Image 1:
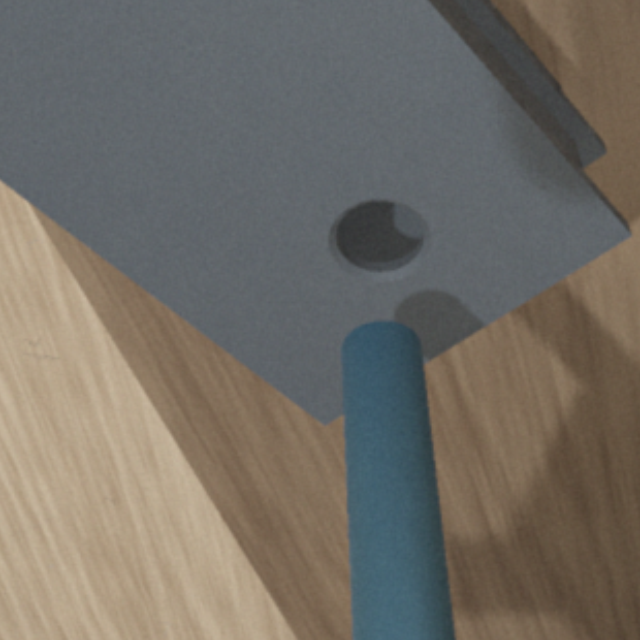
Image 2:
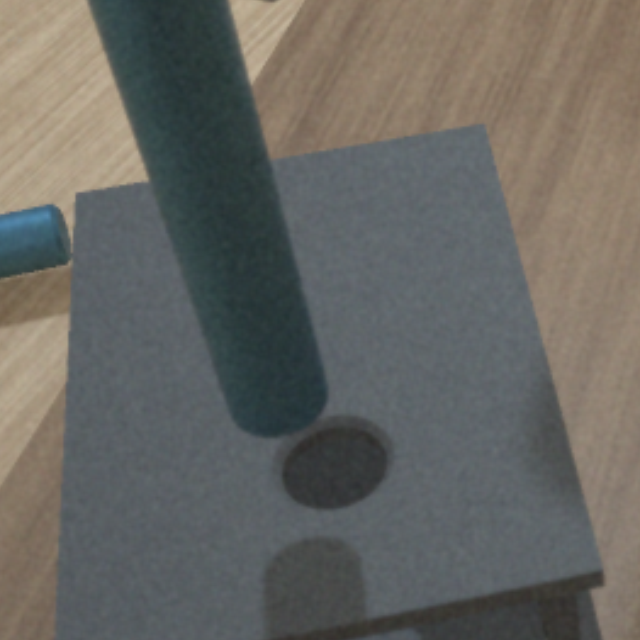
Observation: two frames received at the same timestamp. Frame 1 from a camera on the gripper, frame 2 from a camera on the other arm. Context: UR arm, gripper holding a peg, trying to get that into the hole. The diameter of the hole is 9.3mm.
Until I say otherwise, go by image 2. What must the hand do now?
Swing the peg's tail end 4 deg farther from the camera, pivoting on its leading end. Move the peg 2.8 mm right and 2.5 mm farther from the camera. Then push it straight in.
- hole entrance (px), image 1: x=380, y=241
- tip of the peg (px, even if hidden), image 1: x=381, y=345
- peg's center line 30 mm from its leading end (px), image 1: x=401, y=612
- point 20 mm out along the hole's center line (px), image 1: x=381, y=374
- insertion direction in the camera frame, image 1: [-0.03, -0.68, 0.73]
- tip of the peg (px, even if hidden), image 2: x=280, y=402
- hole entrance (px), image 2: x=333, y=462
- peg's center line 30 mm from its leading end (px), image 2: x=195, y=120
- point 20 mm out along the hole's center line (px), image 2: x=289, y=300
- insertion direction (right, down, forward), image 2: [0.04, 0.71, 0.71]
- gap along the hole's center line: 11.9 mm
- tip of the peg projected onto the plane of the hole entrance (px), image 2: x=307, y=493
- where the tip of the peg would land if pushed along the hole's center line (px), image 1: x=380, y=270
